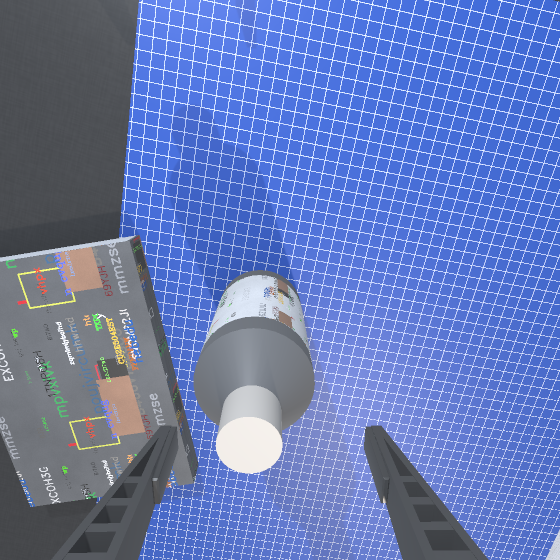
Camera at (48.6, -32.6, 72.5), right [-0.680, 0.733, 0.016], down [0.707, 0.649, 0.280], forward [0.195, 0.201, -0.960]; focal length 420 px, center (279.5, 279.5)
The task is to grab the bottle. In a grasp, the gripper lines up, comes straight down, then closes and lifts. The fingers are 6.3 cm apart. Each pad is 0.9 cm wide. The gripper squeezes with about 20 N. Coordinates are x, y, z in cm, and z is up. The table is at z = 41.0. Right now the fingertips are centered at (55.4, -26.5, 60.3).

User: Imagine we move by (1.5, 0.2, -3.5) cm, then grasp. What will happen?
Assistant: It slips out as the fingers close.

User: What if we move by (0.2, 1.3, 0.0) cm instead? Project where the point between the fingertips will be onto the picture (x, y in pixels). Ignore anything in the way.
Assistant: (295, 461)

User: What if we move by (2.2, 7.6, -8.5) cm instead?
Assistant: (343, 442)

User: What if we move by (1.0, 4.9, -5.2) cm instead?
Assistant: (332, 438)

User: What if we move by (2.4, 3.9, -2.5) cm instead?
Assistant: (301, 487)
